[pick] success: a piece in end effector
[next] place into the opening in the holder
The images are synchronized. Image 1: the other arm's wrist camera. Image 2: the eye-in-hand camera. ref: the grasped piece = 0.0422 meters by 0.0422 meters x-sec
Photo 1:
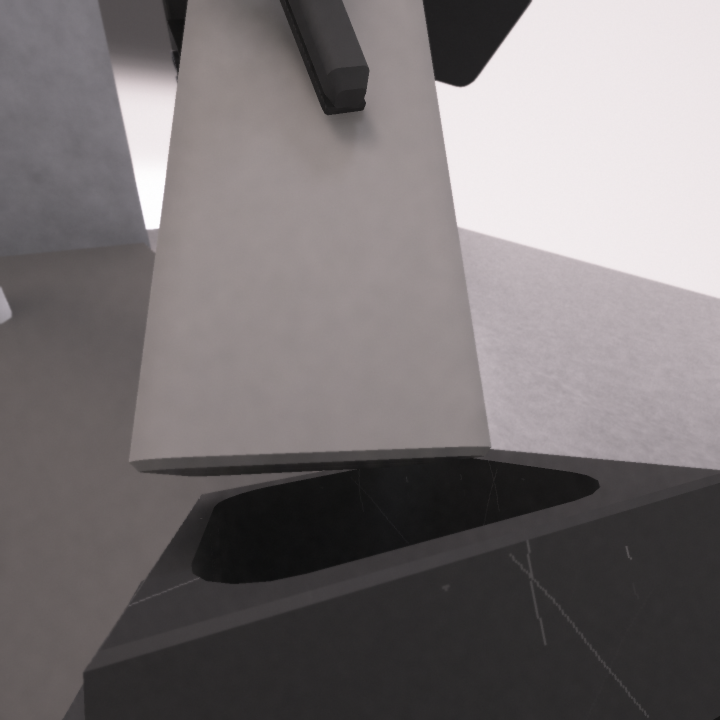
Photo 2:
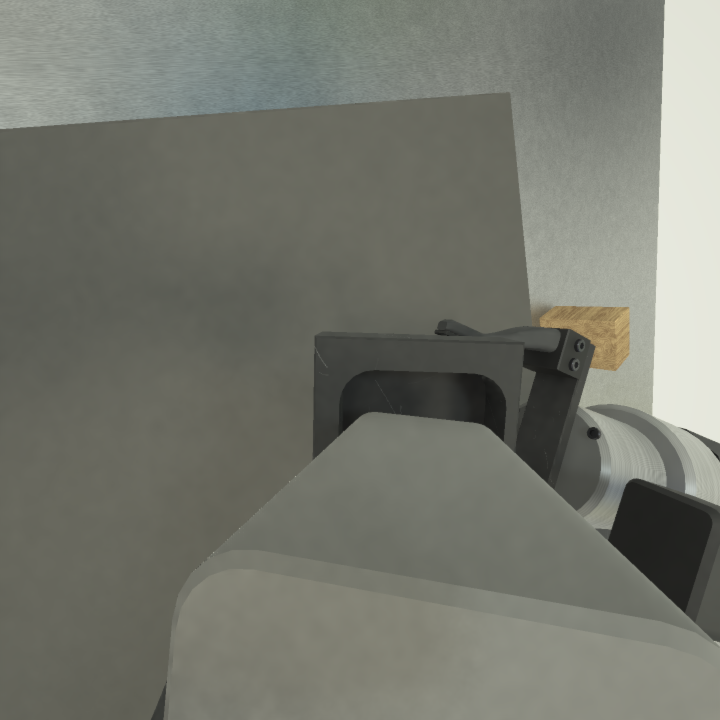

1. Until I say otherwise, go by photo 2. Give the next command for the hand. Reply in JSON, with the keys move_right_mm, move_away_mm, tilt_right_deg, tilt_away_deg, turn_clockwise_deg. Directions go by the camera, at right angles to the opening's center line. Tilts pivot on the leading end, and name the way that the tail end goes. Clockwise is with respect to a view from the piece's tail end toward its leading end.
{"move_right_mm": 3.6, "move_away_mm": -8.3, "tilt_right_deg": 5, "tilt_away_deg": 10, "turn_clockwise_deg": -3}
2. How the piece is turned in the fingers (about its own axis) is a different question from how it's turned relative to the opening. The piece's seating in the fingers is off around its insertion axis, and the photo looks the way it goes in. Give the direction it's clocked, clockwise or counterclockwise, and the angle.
clockwise, 3°
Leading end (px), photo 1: (313, 468)
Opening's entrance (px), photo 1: (374, 491)
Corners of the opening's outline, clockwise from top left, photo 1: (218, 496), (438, 453), (643, 482), (172, 610)
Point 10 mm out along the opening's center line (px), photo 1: (364, 427)
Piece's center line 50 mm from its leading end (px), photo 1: (309, 201)
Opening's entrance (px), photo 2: (419, 452)
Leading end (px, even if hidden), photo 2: (418, 488)
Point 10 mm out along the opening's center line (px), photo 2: (424, 466)
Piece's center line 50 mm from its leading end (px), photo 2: (418, 590)
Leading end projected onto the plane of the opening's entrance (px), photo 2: (416, 480)
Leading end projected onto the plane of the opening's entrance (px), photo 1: (317, 502)
